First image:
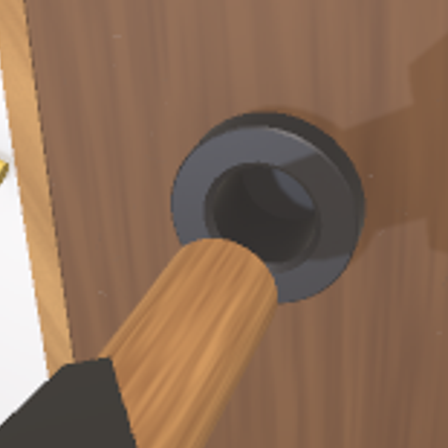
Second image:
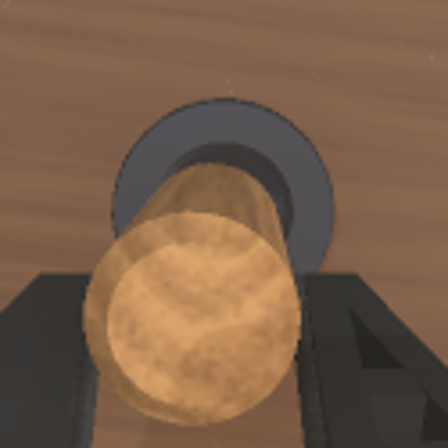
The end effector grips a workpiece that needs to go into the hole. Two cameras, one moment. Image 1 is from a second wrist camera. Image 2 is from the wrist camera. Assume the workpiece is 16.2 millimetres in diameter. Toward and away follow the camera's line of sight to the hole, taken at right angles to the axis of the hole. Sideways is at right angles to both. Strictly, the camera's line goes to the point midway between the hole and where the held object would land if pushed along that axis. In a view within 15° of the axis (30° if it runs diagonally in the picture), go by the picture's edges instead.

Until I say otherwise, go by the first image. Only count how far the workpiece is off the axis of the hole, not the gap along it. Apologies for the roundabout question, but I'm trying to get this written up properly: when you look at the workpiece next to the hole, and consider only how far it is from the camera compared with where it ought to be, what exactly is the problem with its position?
It's too far from the camera
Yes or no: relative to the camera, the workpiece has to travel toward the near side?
Yes
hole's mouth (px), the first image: (261, 219)
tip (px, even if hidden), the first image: (225, 284)
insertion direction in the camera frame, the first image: [0.39, -0.47, 0.79]
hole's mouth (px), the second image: (223, 212)
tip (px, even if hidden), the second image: (211, 229)
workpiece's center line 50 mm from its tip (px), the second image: (194, 307)
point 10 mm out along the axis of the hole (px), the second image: (221, 222)
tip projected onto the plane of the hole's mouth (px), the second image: (215, 210)
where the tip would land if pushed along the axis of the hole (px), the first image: (260, 225)
